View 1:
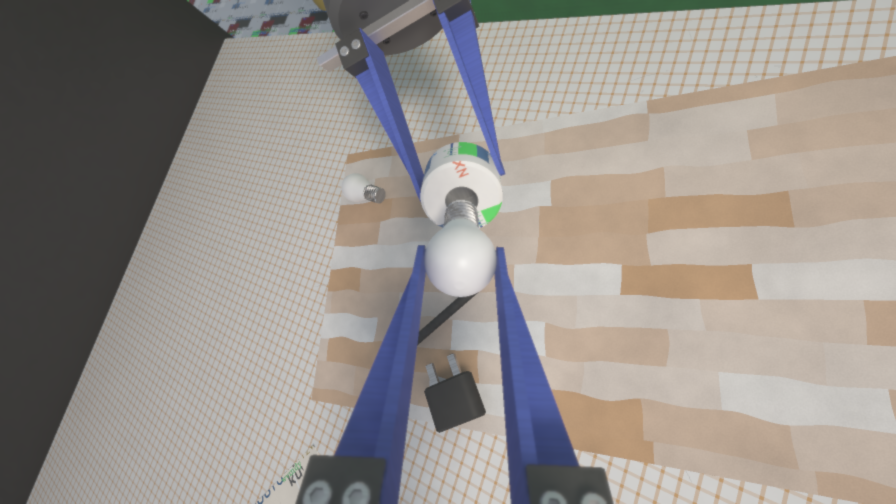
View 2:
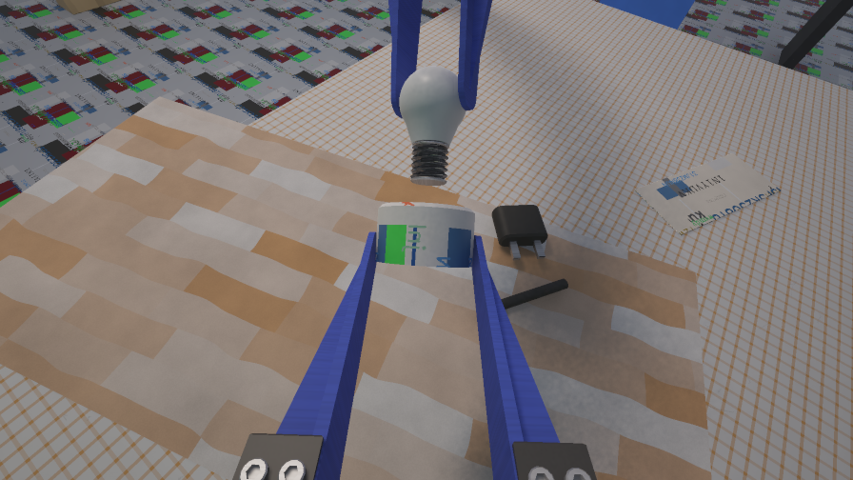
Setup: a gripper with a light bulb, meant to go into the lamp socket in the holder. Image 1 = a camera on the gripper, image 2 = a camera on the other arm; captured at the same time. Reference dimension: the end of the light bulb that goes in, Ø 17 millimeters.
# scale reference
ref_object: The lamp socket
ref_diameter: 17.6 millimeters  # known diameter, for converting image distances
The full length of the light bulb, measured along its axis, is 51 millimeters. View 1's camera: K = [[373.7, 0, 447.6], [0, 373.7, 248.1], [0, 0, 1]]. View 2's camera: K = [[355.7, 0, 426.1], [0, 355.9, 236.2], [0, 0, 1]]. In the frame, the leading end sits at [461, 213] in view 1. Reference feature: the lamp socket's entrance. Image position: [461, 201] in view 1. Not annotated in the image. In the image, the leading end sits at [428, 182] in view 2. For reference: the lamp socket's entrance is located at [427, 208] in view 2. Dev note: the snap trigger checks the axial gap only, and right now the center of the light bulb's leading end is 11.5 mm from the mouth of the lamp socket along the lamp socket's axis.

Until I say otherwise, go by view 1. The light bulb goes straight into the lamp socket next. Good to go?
Yes. It's lined up and straight, so slide it straight in.

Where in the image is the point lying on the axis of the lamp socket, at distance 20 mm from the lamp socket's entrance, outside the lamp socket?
[461, 223]

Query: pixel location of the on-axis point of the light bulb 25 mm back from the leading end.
[460, 244]

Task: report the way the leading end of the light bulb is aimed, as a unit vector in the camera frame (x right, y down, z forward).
[0.04, -0.62, 0.78]

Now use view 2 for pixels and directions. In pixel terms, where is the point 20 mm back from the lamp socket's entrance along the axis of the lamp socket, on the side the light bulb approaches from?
[429, 163]

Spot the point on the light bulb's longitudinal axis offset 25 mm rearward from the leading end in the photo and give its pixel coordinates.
[431, 127]

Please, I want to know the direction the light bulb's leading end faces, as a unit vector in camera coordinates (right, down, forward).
[-0.06, 1.00, -0.03]

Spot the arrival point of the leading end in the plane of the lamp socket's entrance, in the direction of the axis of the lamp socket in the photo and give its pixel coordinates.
[426, 208]

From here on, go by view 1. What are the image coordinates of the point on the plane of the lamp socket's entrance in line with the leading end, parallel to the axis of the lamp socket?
[461, 201]

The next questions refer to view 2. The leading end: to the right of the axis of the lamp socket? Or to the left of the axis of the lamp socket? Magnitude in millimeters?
0.0 mm
